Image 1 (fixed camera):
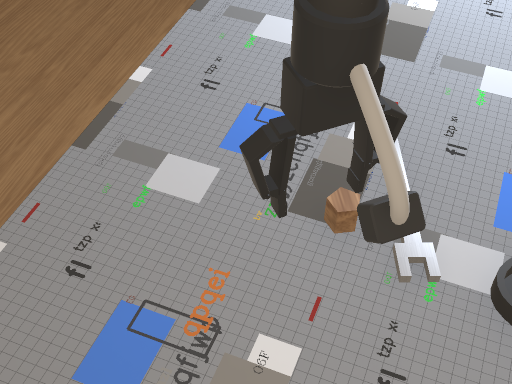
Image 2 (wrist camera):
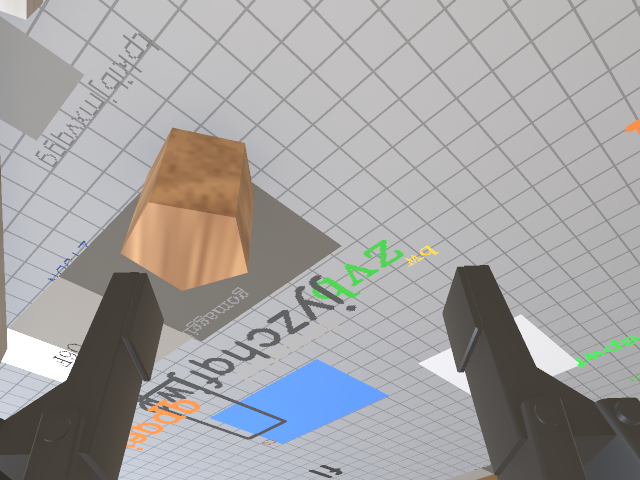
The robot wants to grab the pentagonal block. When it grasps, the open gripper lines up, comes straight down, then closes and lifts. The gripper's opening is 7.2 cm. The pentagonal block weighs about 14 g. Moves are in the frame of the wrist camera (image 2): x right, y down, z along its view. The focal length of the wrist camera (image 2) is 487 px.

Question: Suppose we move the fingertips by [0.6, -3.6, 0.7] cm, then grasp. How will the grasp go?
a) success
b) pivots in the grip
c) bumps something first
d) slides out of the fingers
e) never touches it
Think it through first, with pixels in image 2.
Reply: Open fingertips: [188, 154] and [465, 151]
Their height above the table: 1.6 cm
Way in: a finger hits the pentagonal block at [183, 221].
Answer: c

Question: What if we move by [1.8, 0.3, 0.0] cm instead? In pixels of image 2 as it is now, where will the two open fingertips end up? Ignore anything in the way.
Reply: [229, 310] and [520, 303]
